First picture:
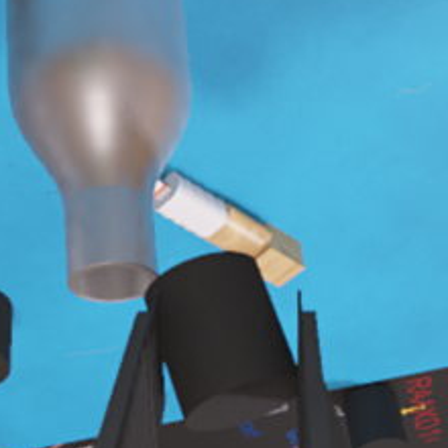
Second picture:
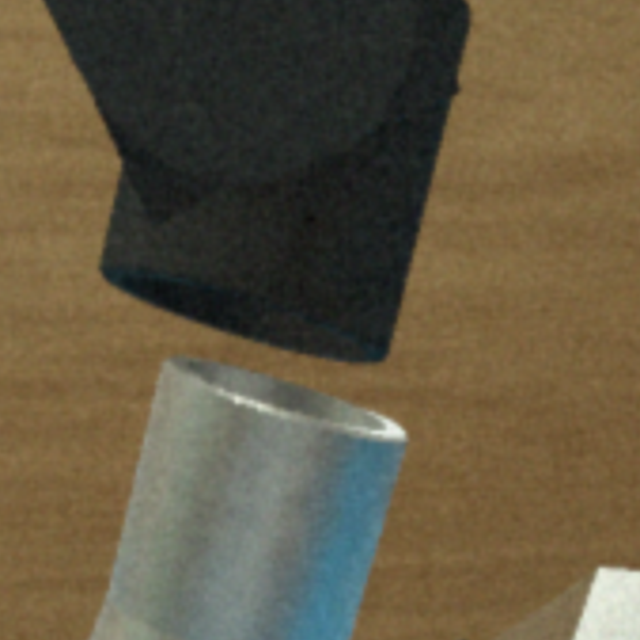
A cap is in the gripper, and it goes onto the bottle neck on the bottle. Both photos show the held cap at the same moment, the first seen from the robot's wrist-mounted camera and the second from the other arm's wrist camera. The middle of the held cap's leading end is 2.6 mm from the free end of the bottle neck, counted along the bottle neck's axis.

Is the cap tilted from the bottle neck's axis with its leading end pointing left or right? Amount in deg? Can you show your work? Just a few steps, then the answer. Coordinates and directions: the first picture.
Leading end at (200, 282)
20 mm back along its center line: (234, 376)
If it were straight, that would be at (210, 381)
The difference has a component of 24.3 px right
At about 5.51 px/mm, that's 24.3 / 5.51 = 4.4 mm
Its back end leans asin(4.4 / 20) = 13° that way, so its leading end points left
=> Left, 13 deg

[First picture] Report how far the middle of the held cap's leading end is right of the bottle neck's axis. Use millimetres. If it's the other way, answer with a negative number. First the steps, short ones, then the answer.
Leading end at (200, 282), bottle neck at (113, 284)
Gap along the axis ≈ 2.6 mm
Pushed straight on, it lands at (199, 269)
Its miss has a component of 87.0 px right
Scale that way ≈ 5.3 px/mm
Offset = 87.0 / 5.3 = 16.4 mm
=> 16.4

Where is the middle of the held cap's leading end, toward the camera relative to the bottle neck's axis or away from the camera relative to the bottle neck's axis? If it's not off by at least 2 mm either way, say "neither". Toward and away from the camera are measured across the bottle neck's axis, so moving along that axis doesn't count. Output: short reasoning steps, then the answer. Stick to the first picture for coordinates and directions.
The first picture: leading end at (200, 282), bottle neck at (113, 284)
The second picture: leading end at (245, 319), bottle neck at (288, 395)
Let g be the gap along the axis, d the offset away from the first picture's camera, and s the offset to the right in the first picture
s ≈ 16.4 mm
In the first picture it looks 0.5 mm out along the axis: 0.9 g + 0.44 d - 0.02 s = 0.5
In the second picture it looks -4.6 mm across the axis (right is positive): 1.0 d - 0.08 s = -4.6
Solving: g = 2.5 mm, d = -3.3 mm
=> Toward
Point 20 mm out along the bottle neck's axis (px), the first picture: (119, 382)
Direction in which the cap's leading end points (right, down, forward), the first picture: [-0.34, -0.88, 0.34]
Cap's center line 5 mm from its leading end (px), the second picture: (260, 253)
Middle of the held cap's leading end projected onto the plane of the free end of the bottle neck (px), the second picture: (236, 352)

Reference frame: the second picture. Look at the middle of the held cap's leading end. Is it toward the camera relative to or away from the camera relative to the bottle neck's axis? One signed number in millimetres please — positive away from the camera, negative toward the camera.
16.2

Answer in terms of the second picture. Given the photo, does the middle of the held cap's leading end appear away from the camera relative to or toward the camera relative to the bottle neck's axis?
Away
